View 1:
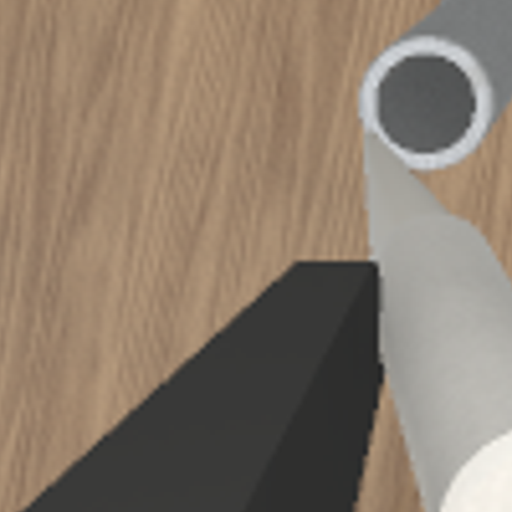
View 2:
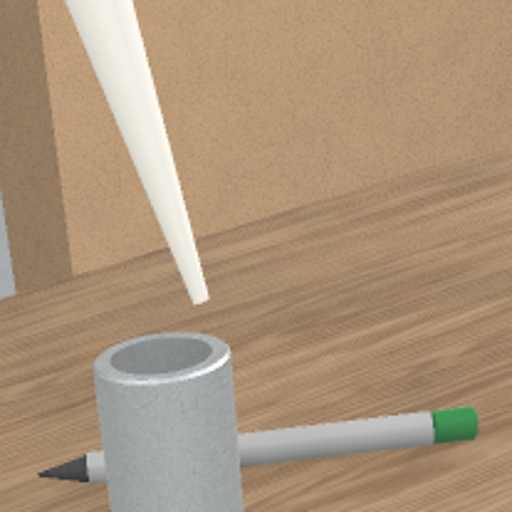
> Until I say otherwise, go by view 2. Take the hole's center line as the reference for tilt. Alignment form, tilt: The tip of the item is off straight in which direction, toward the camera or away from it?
The tip is off straight by 14° toward the camera.

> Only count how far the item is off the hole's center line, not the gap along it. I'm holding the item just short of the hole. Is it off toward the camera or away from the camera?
It's off toward the camera.

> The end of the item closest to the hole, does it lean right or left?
It leans right.

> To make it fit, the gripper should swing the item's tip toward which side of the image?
Left

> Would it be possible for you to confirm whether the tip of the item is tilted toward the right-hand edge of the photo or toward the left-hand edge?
It is tilted toward the right-hand edge.

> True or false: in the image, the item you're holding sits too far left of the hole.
False

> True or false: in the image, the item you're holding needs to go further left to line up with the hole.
True

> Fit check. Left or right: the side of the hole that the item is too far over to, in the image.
Right
